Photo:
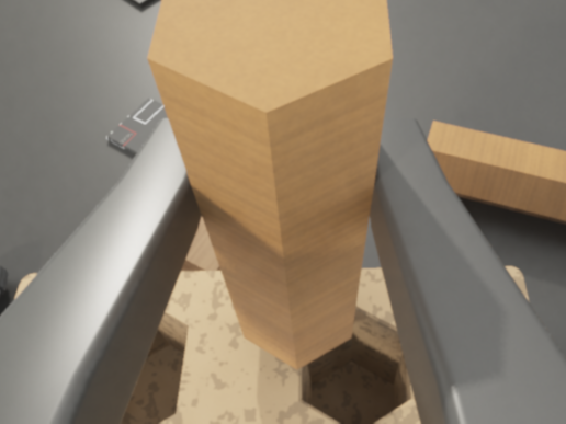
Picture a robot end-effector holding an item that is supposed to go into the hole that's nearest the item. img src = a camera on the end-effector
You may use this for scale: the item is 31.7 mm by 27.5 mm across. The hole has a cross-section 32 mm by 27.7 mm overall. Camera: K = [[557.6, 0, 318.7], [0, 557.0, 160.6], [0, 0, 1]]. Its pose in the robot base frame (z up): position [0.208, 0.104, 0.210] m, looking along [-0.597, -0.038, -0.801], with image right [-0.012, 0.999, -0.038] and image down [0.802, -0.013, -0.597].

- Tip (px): (298, 308)
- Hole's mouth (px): (355, 366)
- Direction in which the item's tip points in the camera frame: [0.00, 0.58, 0.82]
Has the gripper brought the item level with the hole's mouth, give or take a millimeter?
No
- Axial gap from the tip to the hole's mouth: 6.9 mm
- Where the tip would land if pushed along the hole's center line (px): (300, 317)
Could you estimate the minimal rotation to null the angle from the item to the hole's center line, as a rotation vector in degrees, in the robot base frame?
[2, -1, 0]
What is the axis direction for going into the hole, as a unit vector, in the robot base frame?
[0.00, 0.00, -1.00]
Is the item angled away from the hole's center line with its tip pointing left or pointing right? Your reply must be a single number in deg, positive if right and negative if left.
-2
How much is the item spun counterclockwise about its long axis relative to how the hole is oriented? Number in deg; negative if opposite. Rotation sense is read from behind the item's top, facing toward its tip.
0
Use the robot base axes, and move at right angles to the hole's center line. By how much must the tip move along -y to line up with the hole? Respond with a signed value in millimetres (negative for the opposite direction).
-14.7
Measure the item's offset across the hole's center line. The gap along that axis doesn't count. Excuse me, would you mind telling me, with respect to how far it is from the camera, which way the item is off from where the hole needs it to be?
Too far from the camera
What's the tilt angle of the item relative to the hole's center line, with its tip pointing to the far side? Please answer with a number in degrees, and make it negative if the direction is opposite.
2
